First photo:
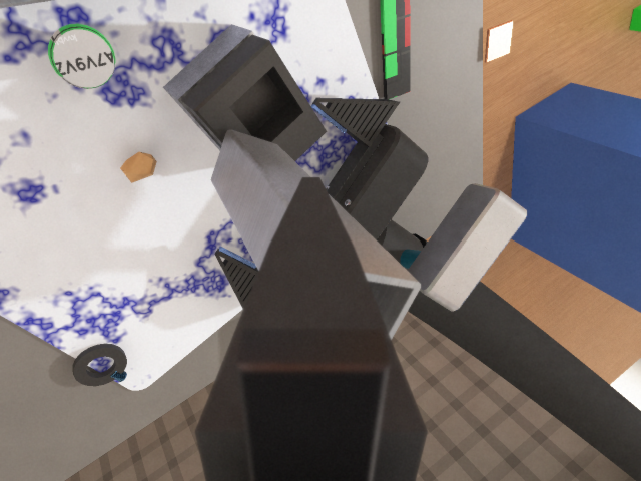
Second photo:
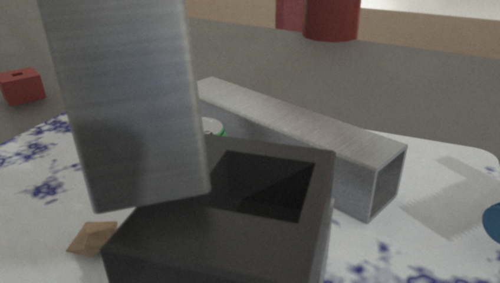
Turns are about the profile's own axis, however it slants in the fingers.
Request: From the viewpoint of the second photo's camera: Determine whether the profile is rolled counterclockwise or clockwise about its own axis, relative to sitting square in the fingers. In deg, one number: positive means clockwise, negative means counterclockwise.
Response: 24

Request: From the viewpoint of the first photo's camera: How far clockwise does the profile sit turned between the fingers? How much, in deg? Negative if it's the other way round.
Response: 24

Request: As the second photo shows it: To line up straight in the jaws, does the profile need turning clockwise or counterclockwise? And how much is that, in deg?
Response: counterclockwise, 24°

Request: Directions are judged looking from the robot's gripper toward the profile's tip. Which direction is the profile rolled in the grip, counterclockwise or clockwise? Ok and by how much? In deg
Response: clockwise, 24°
